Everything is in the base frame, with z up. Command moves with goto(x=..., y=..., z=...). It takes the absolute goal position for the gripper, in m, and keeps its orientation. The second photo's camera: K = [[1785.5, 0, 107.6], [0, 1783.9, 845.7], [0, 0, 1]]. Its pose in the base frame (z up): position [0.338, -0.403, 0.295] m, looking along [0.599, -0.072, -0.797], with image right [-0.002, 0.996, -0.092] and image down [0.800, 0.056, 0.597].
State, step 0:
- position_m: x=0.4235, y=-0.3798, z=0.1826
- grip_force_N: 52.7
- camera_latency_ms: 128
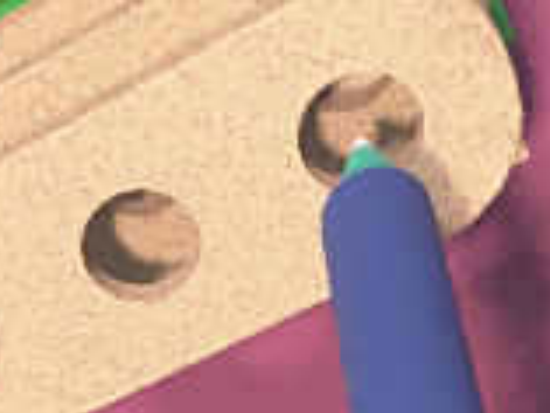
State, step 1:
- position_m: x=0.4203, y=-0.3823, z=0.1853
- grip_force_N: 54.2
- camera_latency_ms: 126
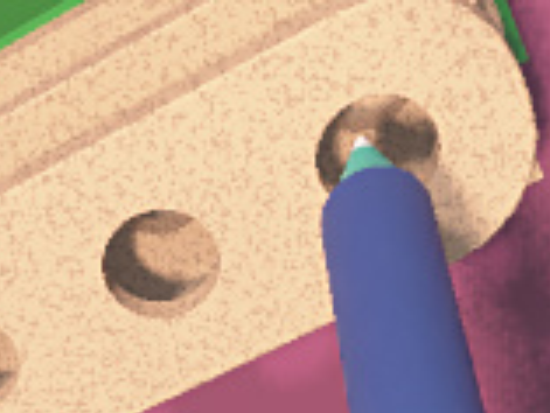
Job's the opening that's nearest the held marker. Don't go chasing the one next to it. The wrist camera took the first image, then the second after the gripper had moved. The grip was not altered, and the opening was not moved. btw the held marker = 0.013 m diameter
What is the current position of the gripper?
x=0.4203, y=-0.3823, z=0.1853
